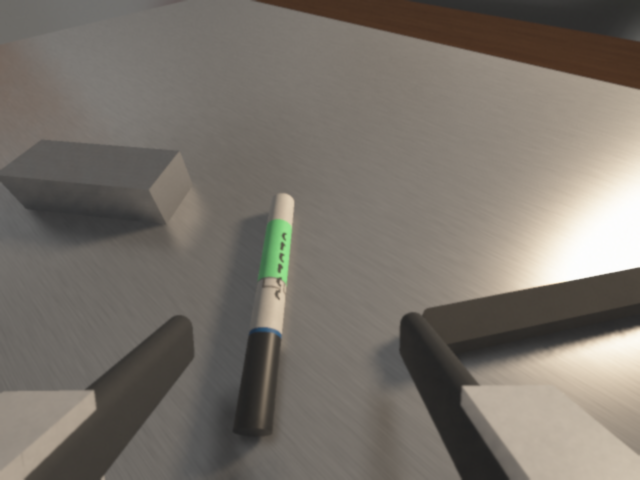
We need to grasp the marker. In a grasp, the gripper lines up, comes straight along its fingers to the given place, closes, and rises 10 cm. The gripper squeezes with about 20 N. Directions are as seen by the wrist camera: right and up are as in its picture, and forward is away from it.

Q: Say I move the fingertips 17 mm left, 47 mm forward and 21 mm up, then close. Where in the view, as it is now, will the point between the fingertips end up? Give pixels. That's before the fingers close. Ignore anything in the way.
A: (271, 269)

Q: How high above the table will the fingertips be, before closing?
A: 20 mm

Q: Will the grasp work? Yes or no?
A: No

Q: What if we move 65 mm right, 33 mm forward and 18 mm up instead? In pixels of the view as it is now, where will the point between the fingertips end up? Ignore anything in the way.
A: (435, 279)

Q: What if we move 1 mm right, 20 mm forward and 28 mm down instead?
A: (301, 385)

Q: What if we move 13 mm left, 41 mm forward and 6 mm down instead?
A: (277, 324)

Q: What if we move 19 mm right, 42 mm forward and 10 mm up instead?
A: (339, 292)
